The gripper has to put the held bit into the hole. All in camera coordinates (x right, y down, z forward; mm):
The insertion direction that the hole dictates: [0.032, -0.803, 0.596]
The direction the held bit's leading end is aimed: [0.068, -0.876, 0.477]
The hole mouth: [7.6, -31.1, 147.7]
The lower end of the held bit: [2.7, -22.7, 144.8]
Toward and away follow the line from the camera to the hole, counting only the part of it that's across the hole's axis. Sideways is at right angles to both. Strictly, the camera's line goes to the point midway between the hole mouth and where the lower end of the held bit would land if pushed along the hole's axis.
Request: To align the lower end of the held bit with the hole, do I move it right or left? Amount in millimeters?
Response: Right, 4.6 mm

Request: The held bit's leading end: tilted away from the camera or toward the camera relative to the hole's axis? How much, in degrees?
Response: Toward, 8.0°

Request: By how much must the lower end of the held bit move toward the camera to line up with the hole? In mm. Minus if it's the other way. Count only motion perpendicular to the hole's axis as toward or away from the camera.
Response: 2.6

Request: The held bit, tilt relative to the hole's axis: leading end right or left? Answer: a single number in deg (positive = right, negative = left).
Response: 2.3
